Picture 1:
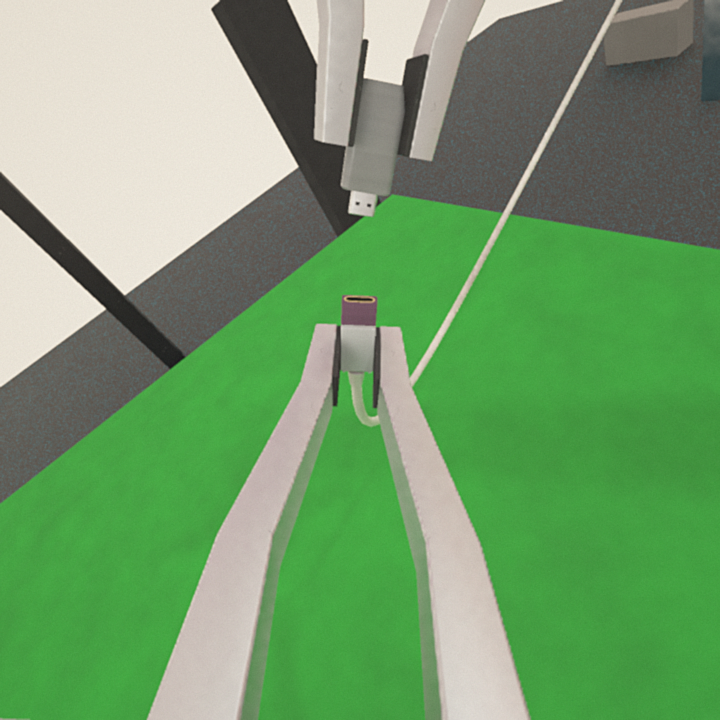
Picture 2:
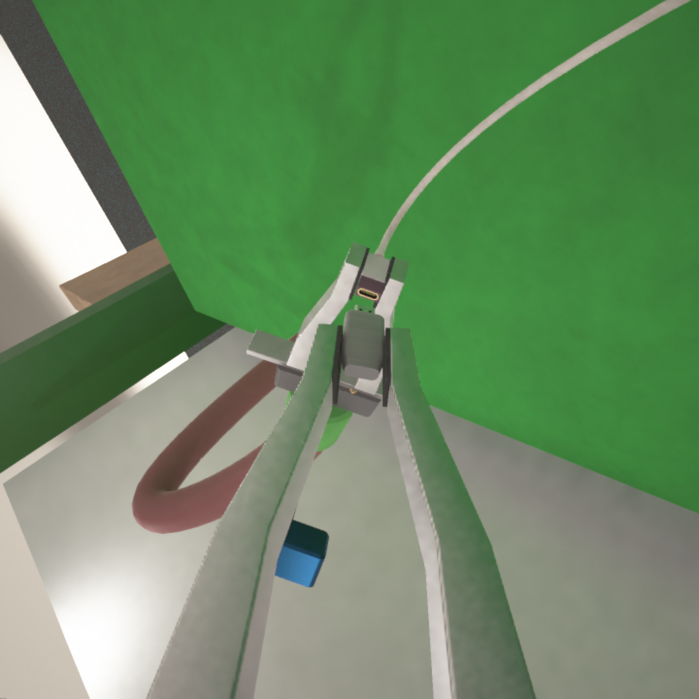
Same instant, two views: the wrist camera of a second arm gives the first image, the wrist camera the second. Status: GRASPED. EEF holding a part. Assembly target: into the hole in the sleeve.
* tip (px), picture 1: (361, 214)
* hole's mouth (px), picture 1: (359, 299)
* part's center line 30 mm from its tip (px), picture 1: (378, 106)
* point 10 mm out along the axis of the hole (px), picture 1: (360, 269)
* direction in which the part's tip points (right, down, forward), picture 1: [-0.16, 0.88, 0.45]
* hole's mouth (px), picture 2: (368, 294)
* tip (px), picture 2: (365, 308)
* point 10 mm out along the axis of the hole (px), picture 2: (363, 308)
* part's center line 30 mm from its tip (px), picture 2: (362, 360)
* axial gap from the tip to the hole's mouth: 23.2 mm
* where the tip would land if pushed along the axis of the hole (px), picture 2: (375, 273)
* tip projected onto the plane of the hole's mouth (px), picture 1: (358, 283)
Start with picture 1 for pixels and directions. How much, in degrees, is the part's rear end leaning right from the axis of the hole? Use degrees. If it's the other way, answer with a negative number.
+7.1
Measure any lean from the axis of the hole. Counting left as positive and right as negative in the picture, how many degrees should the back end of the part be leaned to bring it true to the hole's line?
7.1°
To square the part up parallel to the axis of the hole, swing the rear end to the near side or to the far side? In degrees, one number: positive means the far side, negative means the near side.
-7.2
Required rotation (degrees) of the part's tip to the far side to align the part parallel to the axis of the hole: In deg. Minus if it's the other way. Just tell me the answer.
+7.2
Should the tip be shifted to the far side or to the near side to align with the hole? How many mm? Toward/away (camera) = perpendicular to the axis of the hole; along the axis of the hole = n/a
near side, 12.5 mm
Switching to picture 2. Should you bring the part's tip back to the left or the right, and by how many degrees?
The right, 7.6°
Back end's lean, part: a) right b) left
a
